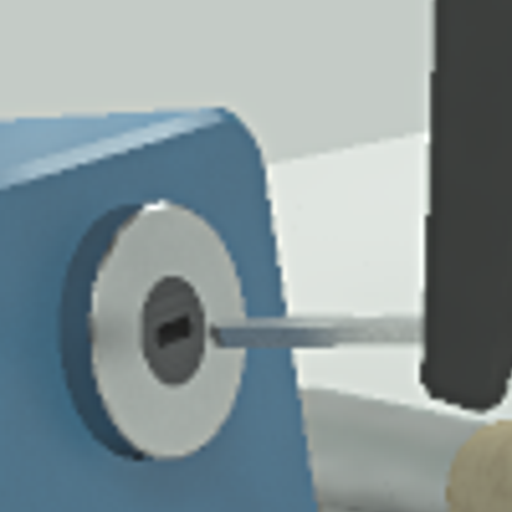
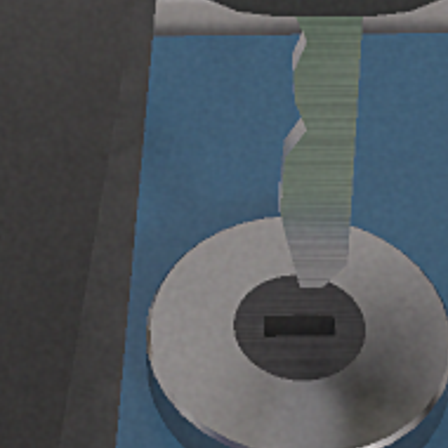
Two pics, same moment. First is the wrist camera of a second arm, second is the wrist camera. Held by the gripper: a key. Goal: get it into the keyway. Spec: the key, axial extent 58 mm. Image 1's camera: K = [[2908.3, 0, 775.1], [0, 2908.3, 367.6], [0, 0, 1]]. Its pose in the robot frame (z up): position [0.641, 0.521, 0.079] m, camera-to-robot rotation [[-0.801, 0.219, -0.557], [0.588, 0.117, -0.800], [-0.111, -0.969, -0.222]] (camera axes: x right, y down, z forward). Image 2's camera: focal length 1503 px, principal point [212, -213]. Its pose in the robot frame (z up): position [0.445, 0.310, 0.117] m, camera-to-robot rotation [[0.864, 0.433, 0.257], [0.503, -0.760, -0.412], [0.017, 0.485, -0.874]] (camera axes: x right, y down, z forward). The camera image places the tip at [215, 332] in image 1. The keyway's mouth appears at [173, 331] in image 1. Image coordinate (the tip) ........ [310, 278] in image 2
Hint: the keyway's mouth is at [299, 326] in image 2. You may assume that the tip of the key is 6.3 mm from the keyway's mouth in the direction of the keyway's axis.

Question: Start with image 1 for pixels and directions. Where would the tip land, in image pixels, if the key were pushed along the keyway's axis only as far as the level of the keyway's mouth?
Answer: [169, 333]
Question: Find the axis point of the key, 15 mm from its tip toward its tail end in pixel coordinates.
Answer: [329, 330]
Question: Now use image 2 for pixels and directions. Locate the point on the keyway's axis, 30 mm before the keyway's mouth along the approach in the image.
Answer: [309, 78]
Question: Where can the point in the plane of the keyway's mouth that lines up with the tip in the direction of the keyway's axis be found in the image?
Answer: [308, 325]
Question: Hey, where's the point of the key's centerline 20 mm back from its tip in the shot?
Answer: [317, 112]
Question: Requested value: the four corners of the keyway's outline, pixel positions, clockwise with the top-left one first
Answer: [263, 316], [333, 315], [336, 336], [264, 337]
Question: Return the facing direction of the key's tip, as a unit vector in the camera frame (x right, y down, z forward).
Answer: [0.00, 0.87, 0.49]
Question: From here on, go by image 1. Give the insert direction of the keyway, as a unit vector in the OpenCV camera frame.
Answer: [-0.91, 0.01, 0.41]
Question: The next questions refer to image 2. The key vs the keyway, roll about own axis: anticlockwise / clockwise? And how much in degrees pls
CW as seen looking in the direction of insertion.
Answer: 1° clockwise
